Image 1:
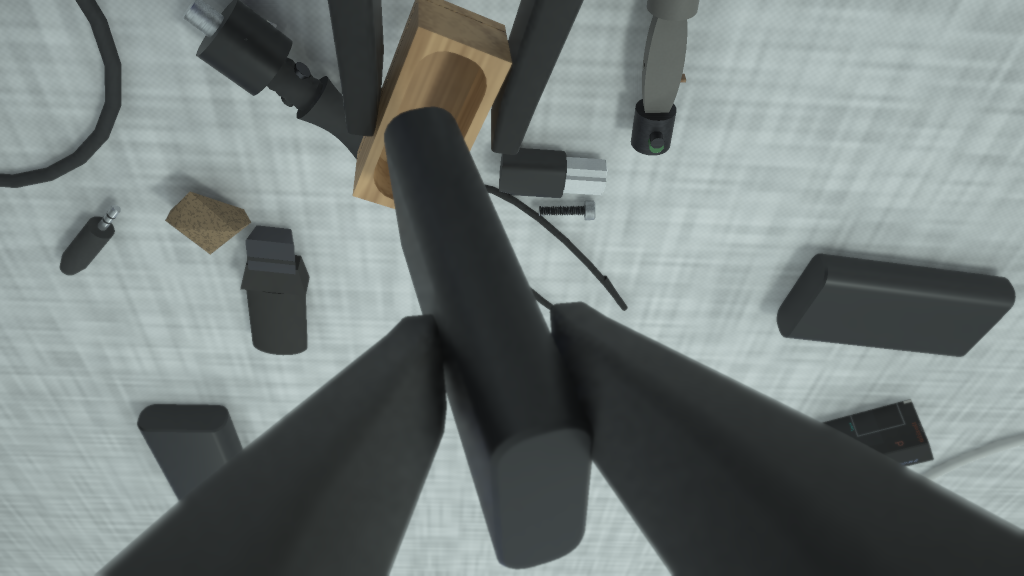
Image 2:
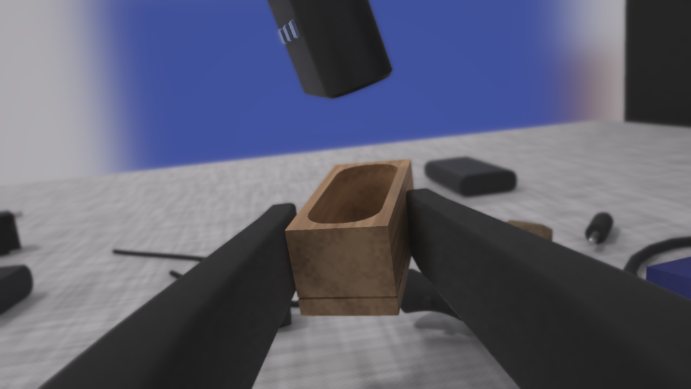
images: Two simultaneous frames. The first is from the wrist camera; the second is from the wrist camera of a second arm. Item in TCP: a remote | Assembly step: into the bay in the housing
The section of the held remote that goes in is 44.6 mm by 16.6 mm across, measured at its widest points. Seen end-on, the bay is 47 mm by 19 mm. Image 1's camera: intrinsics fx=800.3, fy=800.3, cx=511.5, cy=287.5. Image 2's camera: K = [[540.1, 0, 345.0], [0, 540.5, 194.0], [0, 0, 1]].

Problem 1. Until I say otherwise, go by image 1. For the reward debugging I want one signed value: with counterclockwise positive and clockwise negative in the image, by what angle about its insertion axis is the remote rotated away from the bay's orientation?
27°
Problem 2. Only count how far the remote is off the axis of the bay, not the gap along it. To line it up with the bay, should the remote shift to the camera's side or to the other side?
the other side
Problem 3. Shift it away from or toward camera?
Away
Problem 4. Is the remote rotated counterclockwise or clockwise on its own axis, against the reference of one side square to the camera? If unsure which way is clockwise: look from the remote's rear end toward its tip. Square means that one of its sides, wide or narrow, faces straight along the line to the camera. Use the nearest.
Clockwise
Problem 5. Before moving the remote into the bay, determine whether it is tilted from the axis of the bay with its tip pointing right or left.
Left
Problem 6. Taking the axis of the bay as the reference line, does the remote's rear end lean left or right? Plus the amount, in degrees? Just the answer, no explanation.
Right, 12 deg
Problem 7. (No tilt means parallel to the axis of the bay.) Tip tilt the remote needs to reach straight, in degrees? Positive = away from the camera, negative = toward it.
+4°
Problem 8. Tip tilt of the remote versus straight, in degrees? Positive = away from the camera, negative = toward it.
-4°
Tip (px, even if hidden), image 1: [427, 186]
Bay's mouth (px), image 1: [428, 133]
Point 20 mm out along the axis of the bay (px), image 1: [428, 174]
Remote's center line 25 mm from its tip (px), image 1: [452, 257]
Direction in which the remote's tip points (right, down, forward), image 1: [-0.29, -0.69, 0.67]
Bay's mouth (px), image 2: [356, 189]
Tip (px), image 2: [344, 85]
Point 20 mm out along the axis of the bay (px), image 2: [346, 118]
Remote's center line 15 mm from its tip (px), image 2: [323, 28]
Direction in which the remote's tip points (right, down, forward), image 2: [0.36, 0.89, 0.28]
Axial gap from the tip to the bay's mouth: 29 mm
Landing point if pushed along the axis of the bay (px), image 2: [359, 192]
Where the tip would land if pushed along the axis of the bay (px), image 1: [426, 124]
